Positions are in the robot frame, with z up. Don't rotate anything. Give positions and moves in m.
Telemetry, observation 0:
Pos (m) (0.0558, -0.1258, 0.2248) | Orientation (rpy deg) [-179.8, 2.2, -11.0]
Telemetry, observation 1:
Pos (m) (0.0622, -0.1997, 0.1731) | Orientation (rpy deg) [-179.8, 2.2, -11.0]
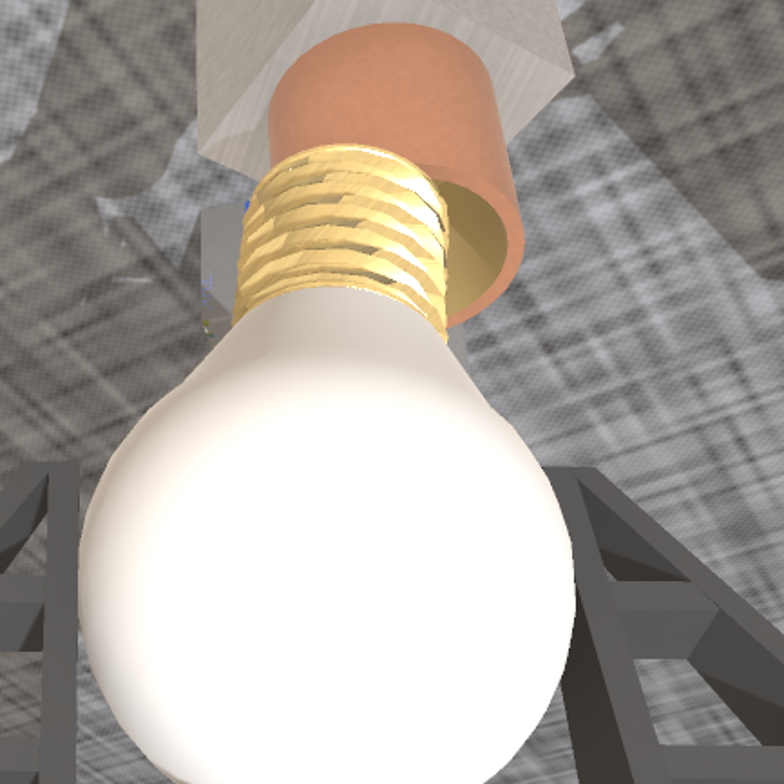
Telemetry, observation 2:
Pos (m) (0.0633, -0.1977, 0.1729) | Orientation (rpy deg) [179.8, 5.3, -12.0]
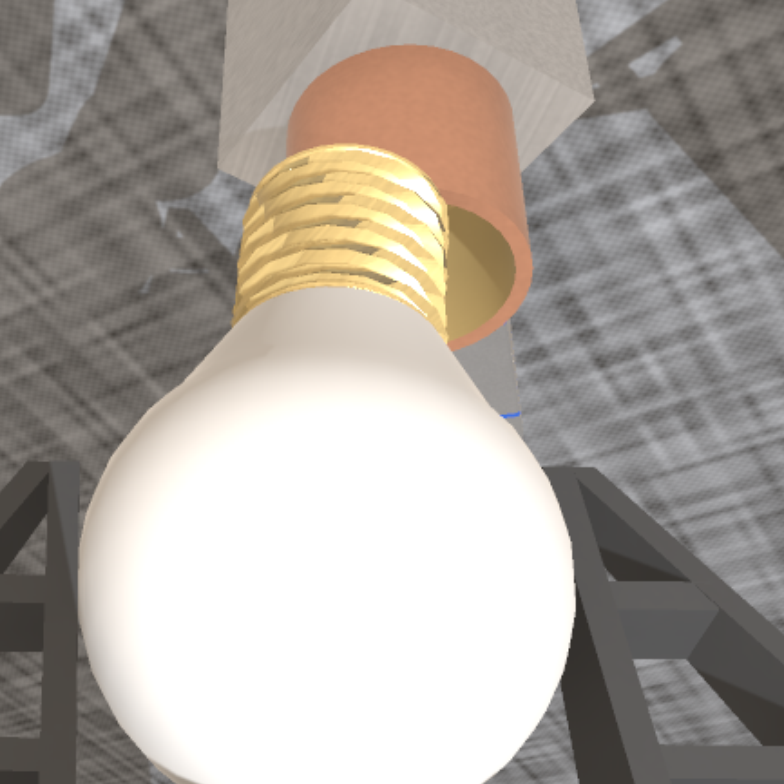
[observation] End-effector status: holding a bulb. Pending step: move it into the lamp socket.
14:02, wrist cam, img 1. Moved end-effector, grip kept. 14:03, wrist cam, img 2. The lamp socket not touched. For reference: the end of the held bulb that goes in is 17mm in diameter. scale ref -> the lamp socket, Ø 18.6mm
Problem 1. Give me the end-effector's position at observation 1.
(0.0622, -0.1997, 0.1731)
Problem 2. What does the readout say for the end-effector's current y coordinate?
-0.1977 m
